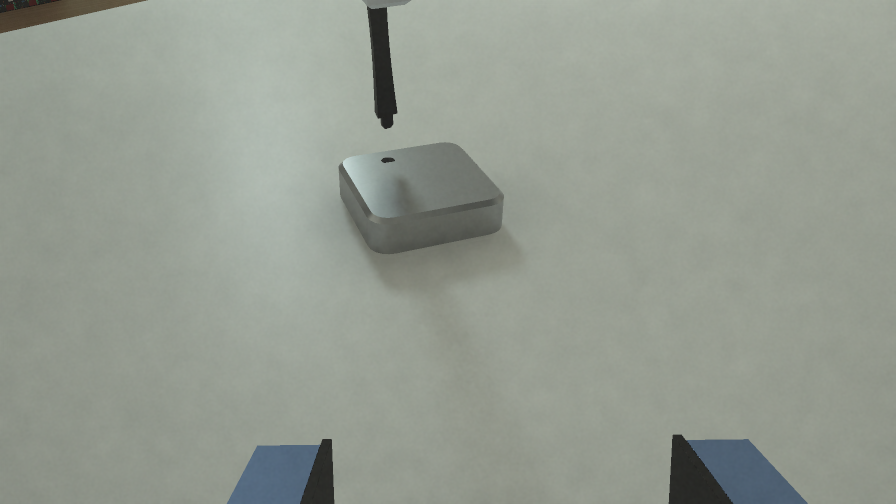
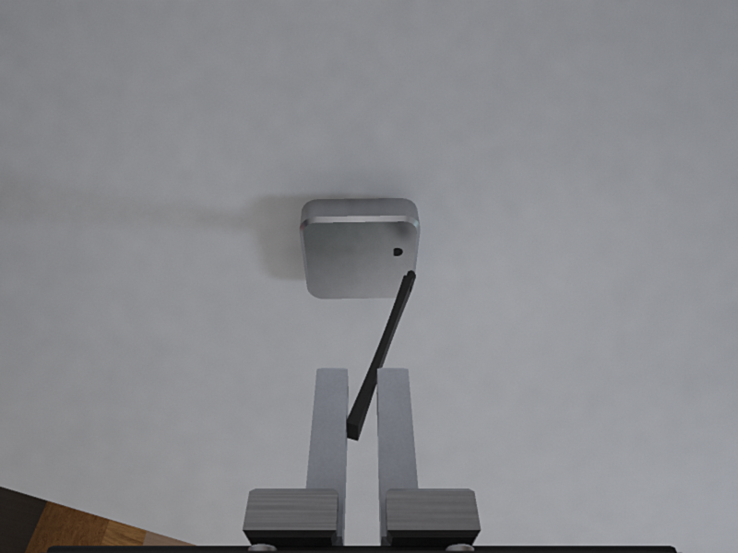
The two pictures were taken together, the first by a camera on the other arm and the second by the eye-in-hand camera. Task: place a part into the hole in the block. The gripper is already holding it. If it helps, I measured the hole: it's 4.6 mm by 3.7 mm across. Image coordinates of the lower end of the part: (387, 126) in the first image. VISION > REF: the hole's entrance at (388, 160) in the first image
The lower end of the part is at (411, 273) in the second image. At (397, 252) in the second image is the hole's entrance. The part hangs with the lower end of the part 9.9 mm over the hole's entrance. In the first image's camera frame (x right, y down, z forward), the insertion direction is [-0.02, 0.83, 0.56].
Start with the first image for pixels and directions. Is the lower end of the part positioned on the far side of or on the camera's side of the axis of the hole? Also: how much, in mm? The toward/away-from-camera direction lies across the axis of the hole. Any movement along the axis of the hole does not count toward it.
far side, 5 mm

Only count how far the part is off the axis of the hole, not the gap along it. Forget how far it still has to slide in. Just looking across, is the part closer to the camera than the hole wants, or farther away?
farther away

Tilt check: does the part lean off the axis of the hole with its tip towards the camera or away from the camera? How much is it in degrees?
away, 20 degrees

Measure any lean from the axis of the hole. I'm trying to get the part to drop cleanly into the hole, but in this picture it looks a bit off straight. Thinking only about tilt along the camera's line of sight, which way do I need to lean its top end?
Away from the camera

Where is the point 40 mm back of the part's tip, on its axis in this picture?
(378, 28)

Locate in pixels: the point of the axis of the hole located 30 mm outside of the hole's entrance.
(385, 74)

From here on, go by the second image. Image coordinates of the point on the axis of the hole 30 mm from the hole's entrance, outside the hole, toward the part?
(403, 312)

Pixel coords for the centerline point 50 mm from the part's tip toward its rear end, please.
(374, 372)

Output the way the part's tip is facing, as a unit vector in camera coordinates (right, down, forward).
[0.29, -0.58, 0.76]

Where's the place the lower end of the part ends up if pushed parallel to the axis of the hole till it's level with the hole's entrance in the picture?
(409, 254)

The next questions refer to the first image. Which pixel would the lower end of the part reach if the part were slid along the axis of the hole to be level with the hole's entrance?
(388, 153)

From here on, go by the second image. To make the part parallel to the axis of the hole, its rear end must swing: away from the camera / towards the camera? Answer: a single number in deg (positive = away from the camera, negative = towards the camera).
12

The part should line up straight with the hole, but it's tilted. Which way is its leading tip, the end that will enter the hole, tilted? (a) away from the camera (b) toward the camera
a
